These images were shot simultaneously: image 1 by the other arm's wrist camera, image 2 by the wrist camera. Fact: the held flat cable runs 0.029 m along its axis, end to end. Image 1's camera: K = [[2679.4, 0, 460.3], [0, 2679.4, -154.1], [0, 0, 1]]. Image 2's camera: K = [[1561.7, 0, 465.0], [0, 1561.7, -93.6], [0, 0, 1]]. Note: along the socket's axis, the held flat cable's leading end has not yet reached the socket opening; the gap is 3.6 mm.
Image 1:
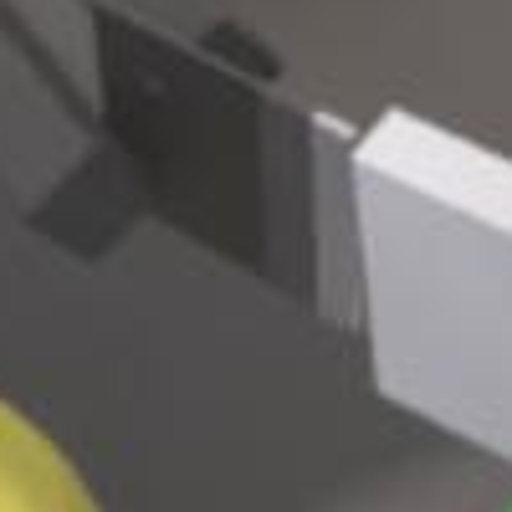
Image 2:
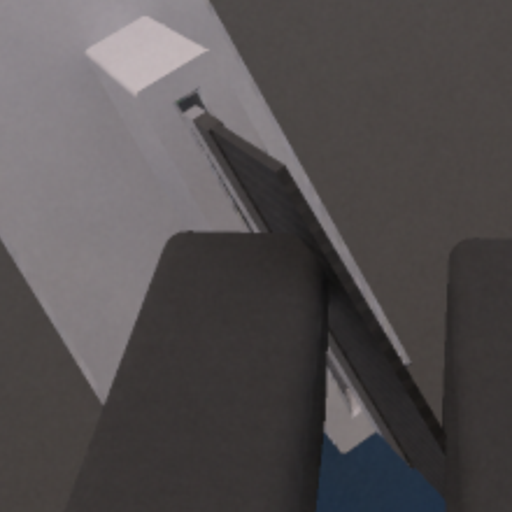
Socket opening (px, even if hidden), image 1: [386, 256]
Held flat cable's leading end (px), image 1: [355, 235]
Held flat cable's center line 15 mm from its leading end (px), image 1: [222, 162]
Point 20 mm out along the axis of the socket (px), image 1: [208, 169]
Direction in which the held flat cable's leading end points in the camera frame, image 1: [0.83, 0.39, -0.40]
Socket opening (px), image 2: [277, 256]
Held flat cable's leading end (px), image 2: [285, 268]
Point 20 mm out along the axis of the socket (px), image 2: [360, 334]
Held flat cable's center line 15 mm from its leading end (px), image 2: [338, 316]
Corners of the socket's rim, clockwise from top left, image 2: [178, 104], [197, 92], [372, 399], [354, 412]
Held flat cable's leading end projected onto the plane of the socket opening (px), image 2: [272, 255]
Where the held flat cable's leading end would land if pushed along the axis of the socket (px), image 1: [388, 251]
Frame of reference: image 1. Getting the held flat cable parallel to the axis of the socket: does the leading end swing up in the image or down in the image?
Up
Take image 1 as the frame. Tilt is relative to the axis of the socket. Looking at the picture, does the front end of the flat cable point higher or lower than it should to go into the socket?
lower
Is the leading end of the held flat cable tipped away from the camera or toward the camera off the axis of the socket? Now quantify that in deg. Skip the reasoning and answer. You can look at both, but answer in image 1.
Away, 3°
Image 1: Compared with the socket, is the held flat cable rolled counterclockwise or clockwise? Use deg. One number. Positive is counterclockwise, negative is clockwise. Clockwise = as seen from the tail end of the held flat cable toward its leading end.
1
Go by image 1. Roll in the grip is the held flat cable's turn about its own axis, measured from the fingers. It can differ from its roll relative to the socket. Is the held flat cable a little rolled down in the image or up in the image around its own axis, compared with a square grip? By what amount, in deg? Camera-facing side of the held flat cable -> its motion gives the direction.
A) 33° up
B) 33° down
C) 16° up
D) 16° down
A
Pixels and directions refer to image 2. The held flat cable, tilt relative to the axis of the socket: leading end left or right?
Right
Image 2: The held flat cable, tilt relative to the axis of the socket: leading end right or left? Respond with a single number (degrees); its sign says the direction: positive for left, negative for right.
-2
